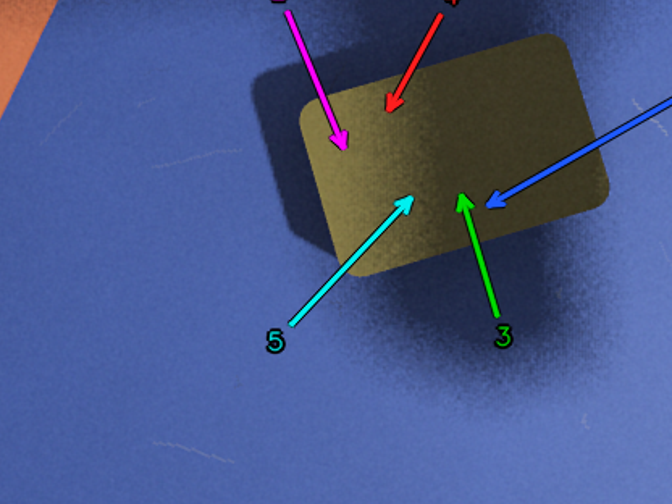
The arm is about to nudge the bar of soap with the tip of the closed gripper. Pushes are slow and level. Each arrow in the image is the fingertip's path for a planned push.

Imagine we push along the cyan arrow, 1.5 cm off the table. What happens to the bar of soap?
It slides along with almost no turn.
